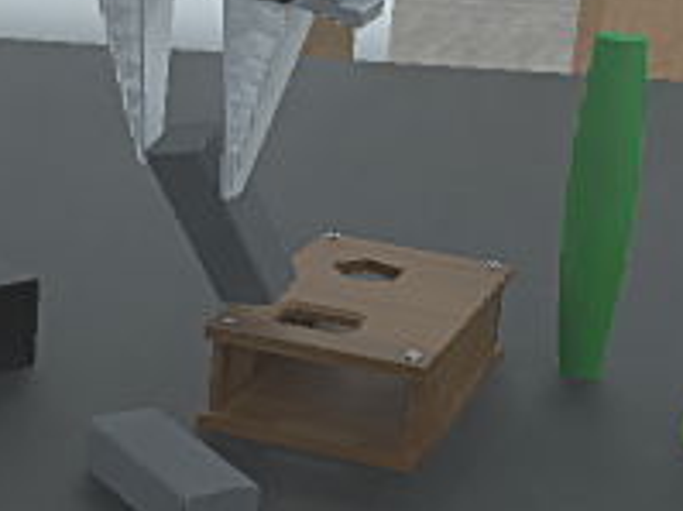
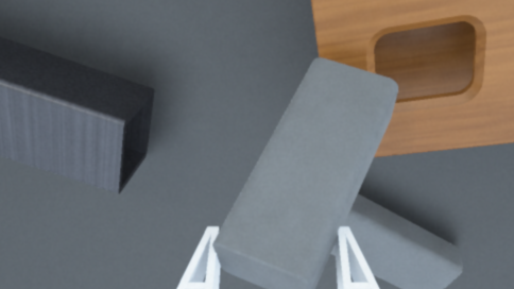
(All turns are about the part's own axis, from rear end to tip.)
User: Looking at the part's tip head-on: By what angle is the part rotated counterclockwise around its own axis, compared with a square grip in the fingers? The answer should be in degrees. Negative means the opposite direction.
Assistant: -2.8
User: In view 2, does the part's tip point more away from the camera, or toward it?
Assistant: Away
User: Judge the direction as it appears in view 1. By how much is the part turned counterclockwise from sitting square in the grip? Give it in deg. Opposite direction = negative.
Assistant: +2.8
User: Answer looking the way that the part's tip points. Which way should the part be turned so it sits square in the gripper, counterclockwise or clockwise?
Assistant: Clockwise
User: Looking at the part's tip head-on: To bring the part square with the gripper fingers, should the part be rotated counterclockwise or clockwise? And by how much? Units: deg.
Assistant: Counterclockwise, 2.8°
